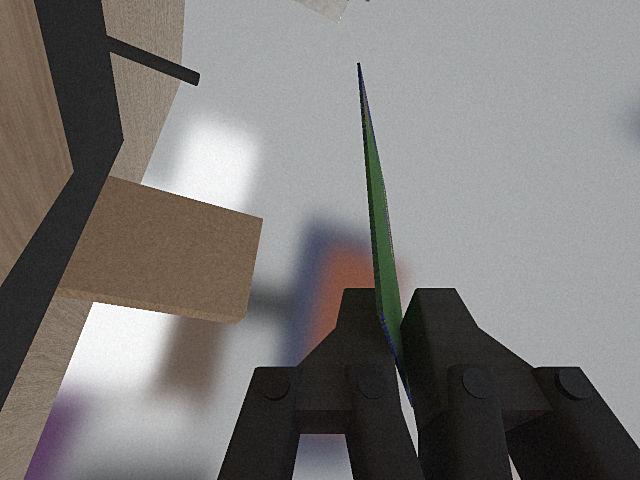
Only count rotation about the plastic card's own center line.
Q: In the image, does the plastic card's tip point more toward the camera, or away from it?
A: Away
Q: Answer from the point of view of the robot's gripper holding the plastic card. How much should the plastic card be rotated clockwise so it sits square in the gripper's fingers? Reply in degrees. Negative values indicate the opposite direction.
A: 17.3
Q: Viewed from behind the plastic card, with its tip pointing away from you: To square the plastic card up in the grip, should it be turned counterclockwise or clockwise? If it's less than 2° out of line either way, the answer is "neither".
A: Clockwise
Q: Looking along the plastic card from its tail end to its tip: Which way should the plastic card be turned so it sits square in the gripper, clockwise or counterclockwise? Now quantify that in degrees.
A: Clockwise, 17.3°
